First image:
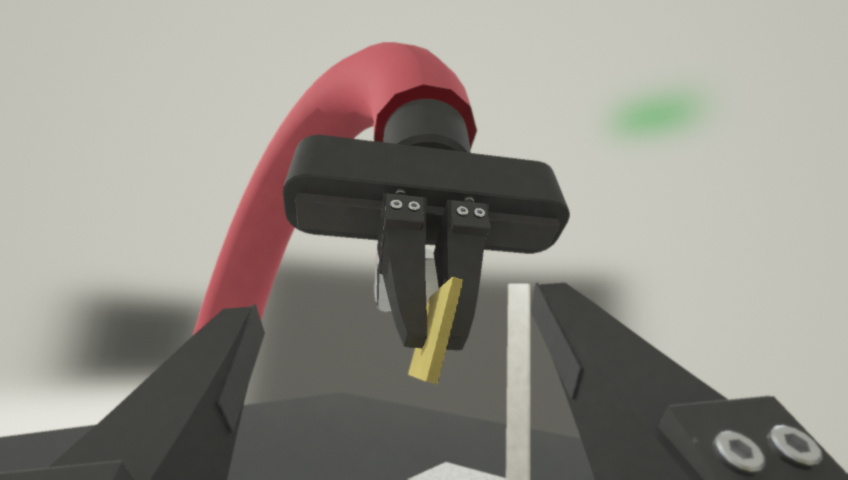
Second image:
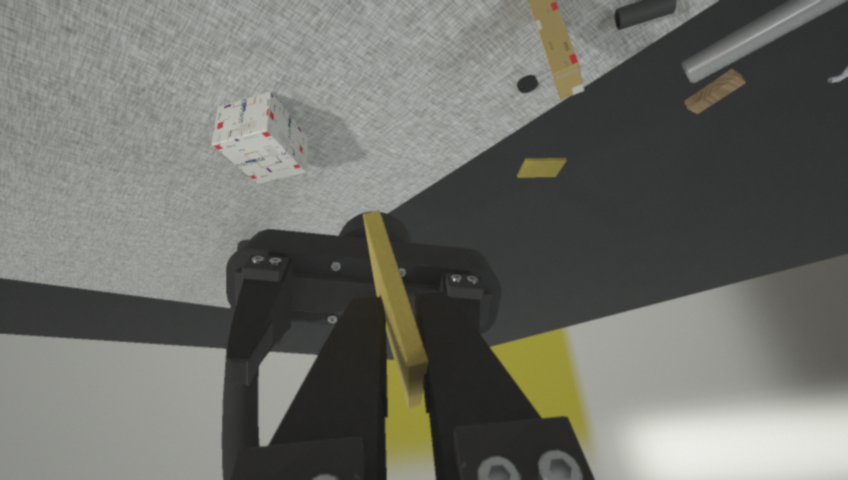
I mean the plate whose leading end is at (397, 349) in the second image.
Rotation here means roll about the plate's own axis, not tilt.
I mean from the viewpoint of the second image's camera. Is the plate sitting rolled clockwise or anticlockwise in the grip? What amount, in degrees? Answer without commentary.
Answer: 12.7° anticlockwise
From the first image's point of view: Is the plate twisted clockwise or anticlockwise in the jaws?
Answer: Clockwise
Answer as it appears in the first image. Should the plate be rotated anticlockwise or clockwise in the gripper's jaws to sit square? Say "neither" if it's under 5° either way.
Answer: Anticlockwise
